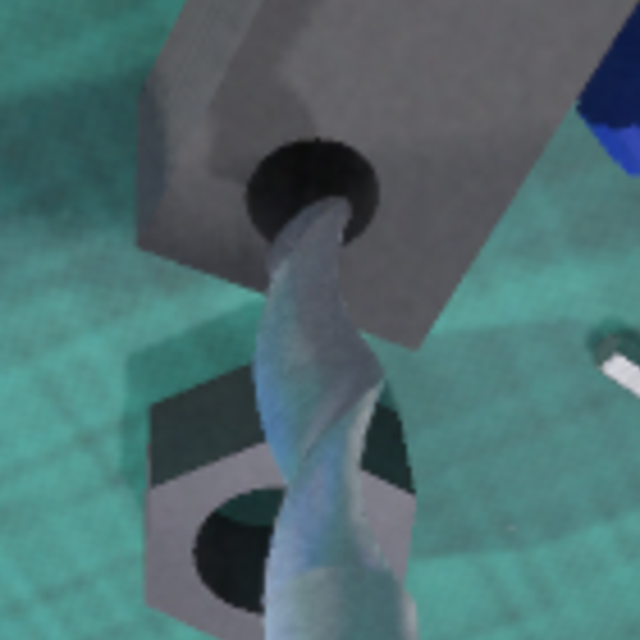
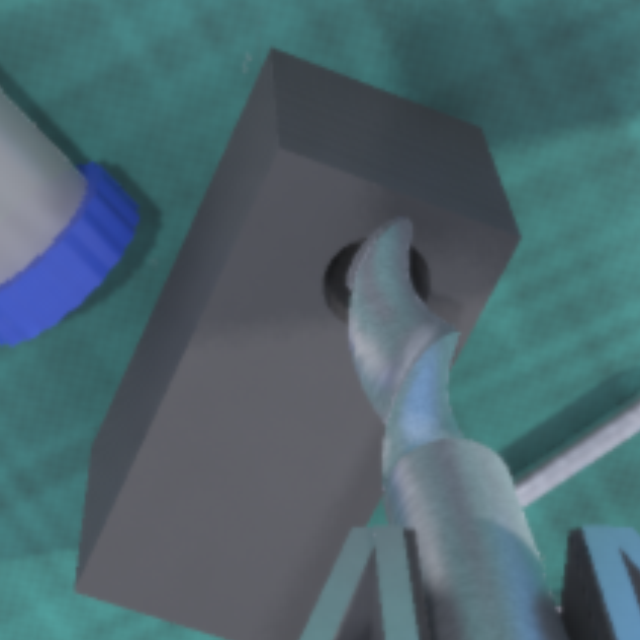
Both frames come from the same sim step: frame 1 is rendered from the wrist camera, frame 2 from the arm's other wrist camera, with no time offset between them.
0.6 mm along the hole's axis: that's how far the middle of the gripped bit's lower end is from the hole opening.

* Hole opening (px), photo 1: (312, 197)
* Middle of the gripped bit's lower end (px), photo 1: (308, 237)
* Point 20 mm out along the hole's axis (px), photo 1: (330, 309)
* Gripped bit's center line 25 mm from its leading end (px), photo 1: (321, 400)
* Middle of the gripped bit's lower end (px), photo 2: (380, 255)
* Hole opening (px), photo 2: (376, 284)
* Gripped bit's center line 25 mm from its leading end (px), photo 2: (408, 356)
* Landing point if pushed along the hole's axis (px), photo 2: (379, 253)
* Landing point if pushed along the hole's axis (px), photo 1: (307, 234)
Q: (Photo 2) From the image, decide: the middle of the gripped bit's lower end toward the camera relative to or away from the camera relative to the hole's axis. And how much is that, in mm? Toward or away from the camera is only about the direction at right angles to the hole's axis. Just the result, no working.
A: 4.2 mm toward
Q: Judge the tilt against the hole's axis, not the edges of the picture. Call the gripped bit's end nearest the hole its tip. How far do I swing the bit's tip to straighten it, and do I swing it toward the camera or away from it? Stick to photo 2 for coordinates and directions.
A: 3.6°, toward the camera
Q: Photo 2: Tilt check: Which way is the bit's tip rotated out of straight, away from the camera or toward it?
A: The tip is rotated 3.6° away from the camera.
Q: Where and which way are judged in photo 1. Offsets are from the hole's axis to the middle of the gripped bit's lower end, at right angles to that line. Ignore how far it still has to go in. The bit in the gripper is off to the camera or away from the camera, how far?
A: Away from the camera, 4.2 mm.
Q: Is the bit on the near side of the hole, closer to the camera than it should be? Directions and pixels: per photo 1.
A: No
